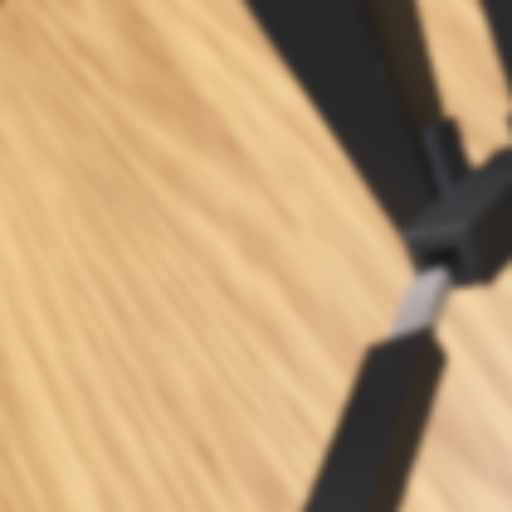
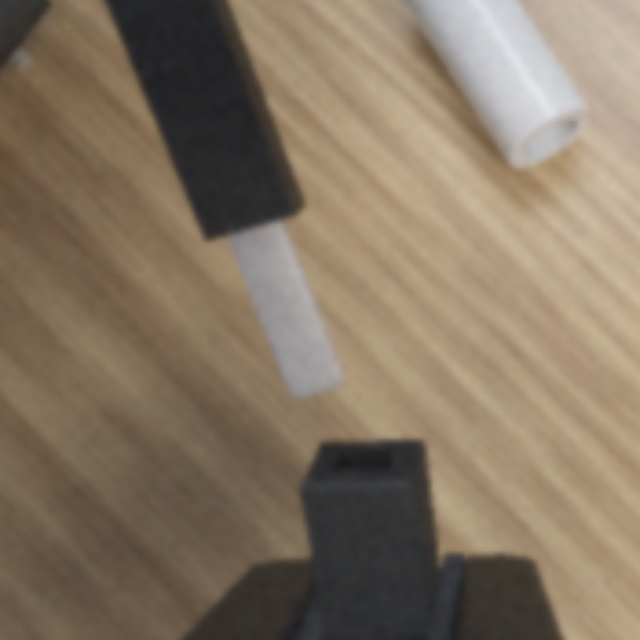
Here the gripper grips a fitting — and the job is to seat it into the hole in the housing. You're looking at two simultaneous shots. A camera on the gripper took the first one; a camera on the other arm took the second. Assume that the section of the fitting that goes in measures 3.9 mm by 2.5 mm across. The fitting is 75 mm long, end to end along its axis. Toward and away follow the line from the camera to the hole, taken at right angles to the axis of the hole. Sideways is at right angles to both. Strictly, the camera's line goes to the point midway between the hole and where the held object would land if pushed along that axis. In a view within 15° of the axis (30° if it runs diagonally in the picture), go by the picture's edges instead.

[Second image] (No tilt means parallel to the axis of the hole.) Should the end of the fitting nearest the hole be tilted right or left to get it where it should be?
left

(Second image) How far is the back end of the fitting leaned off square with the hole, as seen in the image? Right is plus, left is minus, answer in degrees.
-12°

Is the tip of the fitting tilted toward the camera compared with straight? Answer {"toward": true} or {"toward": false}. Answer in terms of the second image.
{"toward": true}

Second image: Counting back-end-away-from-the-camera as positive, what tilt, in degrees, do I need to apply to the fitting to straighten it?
-11 degrees

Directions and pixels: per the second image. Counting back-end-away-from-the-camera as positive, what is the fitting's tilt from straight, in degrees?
11 degrees

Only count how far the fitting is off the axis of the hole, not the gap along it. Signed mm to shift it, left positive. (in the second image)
-2.1 mm

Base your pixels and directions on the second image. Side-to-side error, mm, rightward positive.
-2.1 mm
